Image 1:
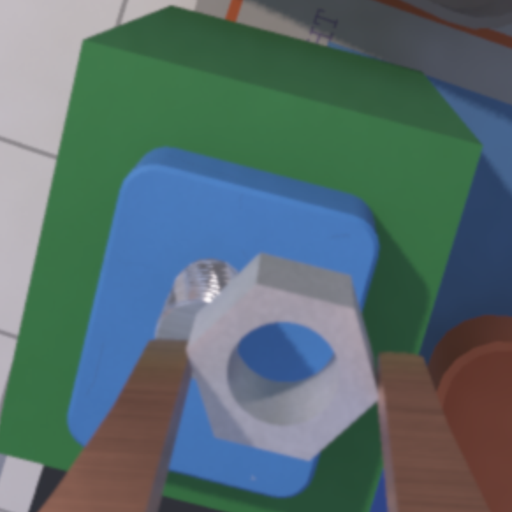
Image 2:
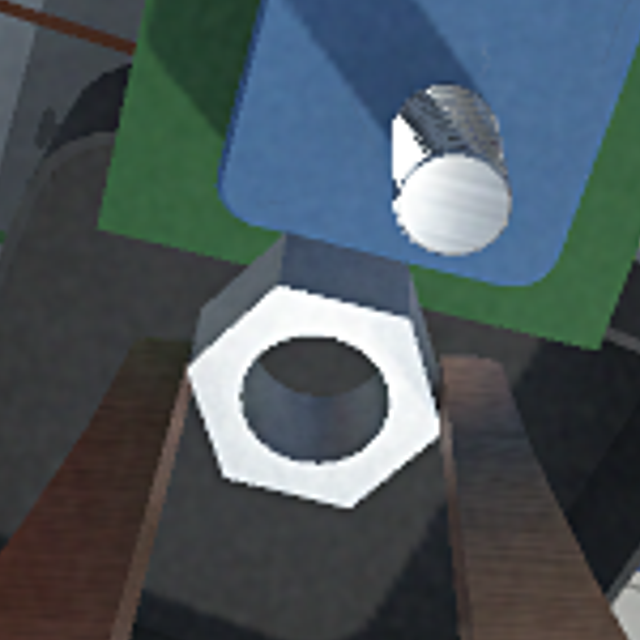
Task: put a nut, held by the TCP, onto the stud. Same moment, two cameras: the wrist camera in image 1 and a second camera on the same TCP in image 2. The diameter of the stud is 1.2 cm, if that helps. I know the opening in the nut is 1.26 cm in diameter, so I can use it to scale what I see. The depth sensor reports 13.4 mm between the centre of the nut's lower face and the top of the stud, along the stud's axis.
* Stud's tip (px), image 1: (196, 341)
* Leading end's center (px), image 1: (285, 334)
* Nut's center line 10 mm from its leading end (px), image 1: (283, 373)
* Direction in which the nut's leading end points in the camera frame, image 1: [0.03, -0.23, 0.97]
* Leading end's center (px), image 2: (320, 337)
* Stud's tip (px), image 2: (454, 205)
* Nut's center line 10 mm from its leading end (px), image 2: (314, 399)
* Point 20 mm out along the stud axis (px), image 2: (467, 315)
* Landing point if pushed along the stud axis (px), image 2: (325, 263)
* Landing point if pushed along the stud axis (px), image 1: (288, 295)
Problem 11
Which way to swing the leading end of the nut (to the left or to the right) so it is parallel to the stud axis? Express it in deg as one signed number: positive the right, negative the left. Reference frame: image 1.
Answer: 1
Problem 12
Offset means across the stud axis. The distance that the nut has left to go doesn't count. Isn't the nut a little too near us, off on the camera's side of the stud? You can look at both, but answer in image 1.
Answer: Yes
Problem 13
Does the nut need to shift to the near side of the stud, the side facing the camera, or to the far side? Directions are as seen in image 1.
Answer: far
